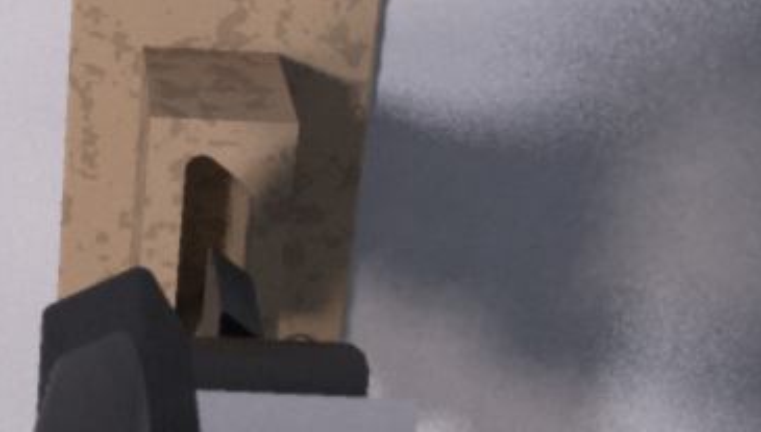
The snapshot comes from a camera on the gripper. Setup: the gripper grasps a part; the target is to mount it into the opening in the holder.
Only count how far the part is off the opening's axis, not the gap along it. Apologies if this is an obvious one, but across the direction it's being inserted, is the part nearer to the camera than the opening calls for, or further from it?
further
